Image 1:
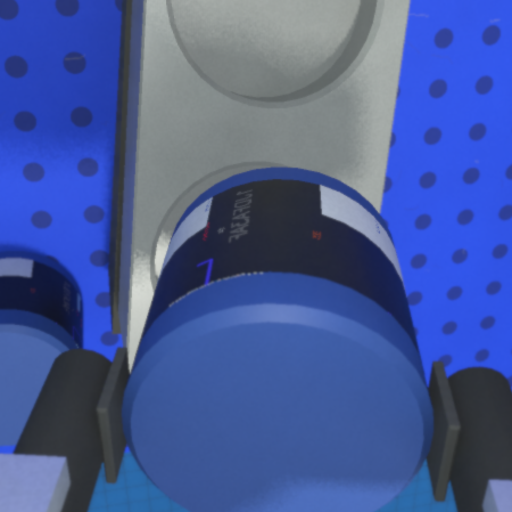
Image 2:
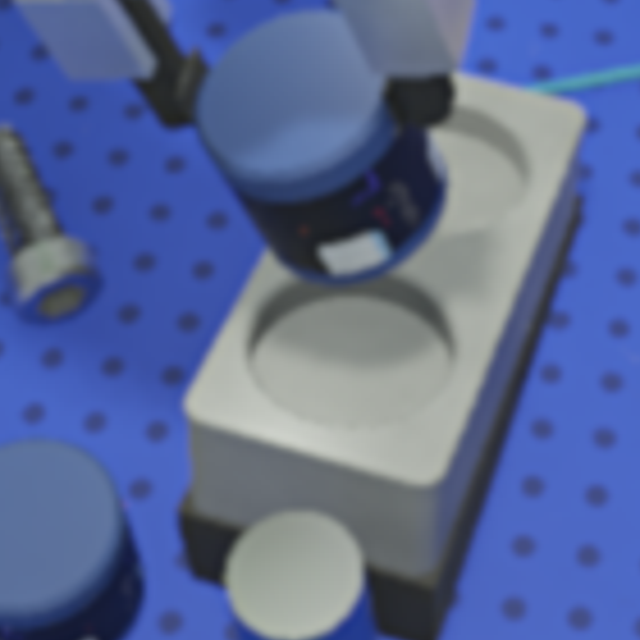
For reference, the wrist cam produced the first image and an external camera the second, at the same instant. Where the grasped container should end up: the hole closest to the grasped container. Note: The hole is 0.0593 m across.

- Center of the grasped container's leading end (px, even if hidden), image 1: (281, 266)
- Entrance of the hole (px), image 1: (253, 262)
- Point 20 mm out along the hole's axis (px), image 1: (269, 286)
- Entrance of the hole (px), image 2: (352, 341)
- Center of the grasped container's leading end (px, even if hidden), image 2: (357, 204)
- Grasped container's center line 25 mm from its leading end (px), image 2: (328, 154)
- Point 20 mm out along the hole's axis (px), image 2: (353, 295)
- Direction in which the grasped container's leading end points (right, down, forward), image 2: [0.24, 0.59, 0.77]
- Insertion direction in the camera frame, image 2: [-0.08, 0.73, 0.67]
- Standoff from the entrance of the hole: 42 mm
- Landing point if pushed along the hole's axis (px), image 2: (354, 303)
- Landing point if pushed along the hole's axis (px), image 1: (243, 219)

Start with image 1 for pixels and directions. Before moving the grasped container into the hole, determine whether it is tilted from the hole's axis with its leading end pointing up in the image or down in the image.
Up

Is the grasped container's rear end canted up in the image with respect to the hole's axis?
No

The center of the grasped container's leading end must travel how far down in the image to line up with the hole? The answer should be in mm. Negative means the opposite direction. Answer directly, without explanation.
14

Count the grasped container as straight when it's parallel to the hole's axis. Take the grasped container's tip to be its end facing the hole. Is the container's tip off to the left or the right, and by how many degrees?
The right, 16°

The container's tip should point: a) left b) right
a

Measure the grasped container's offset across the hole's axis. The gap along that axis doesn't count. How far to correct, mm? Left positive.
-3 mm
